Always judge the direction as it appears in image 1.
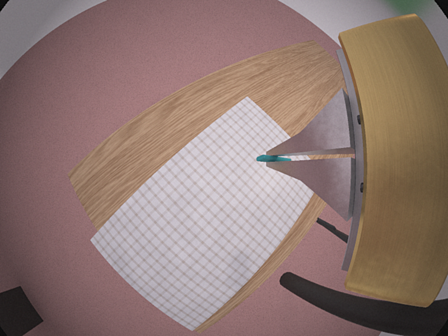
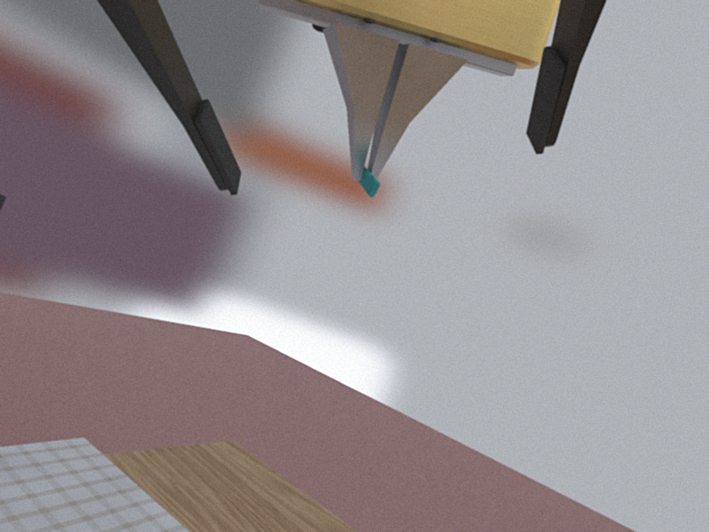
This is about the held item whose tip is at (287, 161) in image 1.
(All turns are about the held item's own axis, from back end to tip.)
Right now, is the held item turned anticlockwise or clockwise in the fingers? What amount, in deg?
anticlockwise, 15°
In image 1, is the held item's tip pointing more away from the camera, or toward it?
away
